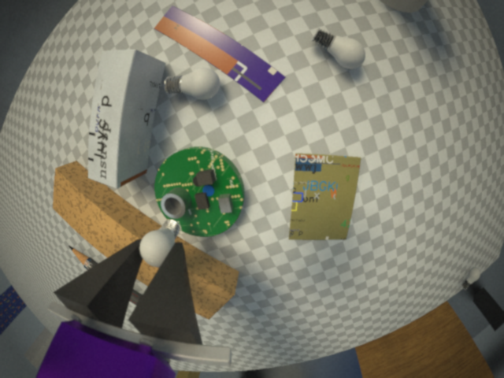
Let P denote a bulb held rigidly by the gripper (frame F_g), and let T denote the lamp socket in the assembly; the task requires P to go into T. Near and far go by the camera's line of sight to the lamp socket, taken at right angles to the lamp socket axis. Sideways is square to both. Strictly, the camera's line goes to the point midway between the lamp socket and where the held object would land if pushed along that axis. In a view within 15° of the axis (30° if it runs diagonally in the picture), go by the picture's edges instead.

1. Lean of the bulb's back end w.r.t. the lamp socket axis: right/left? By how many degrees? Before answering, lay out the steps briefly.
Leading end at (172, 226)
30 mm back along its center line: (154, 253)
If it were straight, that would be at (150, 253)
The difference has a component of 3.4 px right
At about 1.85 px/mm, that's 3.4 / 1.85 = 1.8 mm
Its back end leans asin(1.8 / 30) = 3° that way, so its leading end points left
Final answer: 3° right
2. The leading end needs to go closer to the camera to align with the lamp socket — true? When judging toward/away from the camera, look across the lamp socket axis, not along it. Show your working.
Leading end at (172, 226), lamp socket at (172, 206)
Gap along the axis ≈ 6.5 mm
Pushed straight in, it lands at (175, 222)
Its miss has a component of 9.3 px farther from the camera
Scale that way ≈ 1.18 px/mm
Offset = 9.3 / 1.18 = 7.9 mm
Final answer: Yes
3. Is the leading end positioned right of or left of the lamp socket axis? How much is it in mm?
8.7 mm right
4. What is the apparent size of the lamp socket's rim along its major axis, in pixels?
19
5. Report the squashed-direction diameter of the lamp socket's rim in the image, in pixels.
16
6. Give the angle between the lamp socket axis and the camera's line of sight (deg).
35
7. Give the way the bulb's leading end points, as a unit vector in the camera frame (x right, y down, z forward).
[0.00, -0.34, 0.94]
